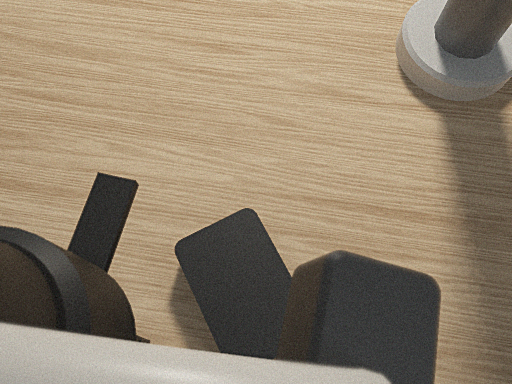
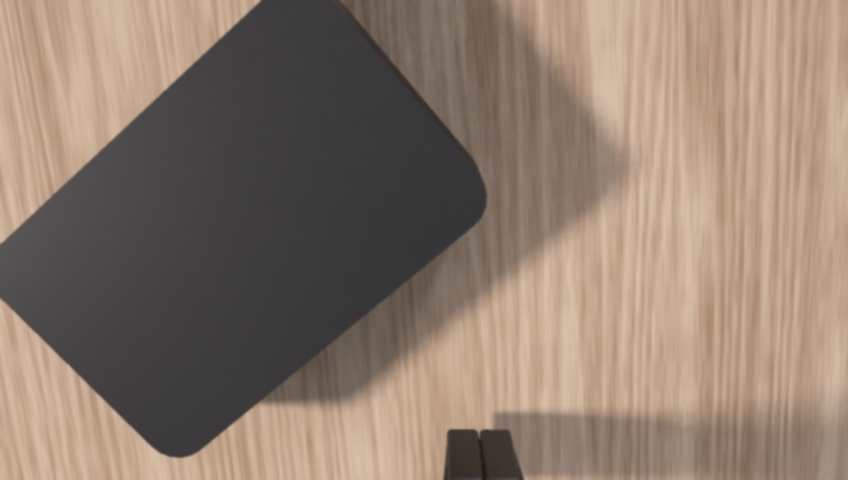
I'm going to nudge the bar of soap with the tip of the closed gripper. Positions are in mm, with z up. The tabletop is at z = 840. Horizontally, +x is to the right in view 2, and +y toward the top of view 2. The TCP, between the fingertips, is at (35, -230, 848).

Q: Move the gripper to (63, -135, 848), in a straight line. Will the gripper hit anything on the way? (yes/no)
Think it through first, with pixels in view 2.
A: Path of the gripper's tip: (478, 461) to (634, 12)
Height above the table: 8 mm to 8 mm
Nothing is in the way.
Answer: no
